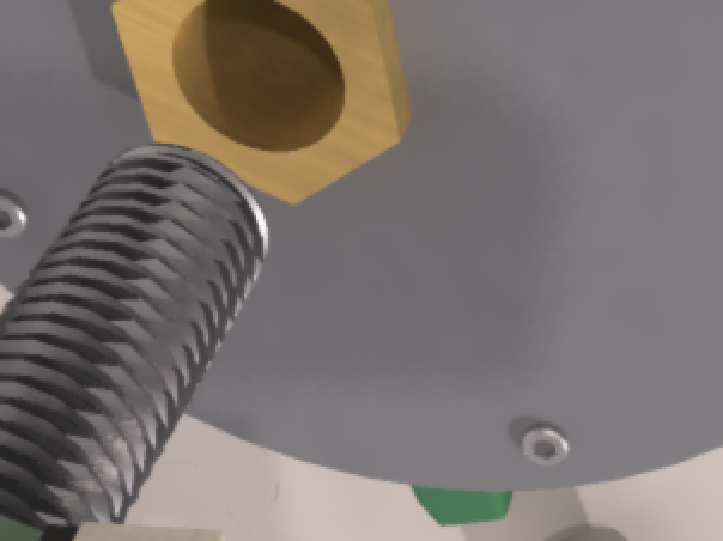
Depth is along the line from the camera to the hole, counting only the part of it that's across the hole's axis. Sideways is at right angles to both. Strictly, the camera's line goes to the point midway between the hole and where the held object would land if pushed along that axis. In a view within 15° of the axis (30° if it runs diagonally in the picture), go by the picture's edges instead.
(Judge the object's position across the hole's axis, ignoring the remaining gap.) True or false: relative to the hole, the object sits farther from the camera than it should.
True
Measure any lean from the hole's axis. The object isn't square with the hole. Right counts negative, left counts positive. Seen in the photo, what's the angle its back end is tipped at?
2°
